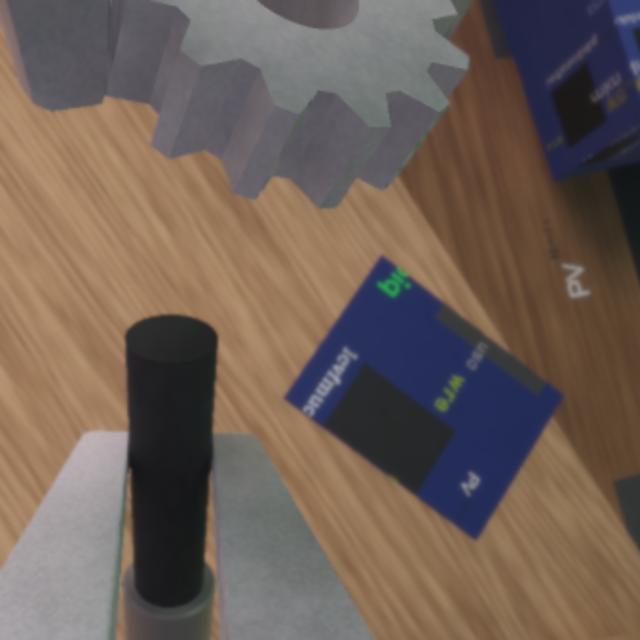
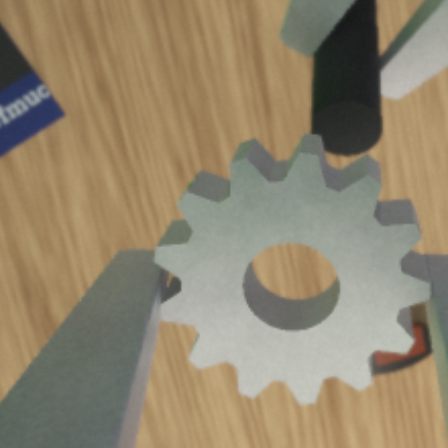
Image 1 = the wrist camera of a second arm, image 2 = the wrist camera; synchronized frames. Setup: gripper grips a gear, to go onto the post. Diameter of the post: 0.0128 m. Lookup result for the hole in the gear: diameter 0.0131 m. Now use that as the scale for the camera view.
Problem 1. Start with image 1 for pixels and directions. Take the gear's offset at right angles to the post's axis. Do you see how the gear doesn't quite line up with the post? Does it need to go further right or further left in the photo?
It needs to go further left.
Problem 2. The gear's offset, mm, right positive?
9 mm
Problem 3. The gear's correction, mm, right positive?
-9 mm
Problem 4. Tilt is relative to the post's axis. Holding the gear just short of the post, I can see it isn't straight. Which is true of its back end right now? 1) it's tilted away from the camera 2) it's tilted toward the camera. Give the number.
2
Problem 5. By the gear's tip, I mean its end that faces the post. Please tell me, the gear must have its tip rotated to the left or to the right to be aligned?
To the right.
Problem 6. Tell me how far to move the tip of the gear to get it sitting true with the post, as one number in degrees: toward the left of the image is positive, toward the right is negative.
-17°
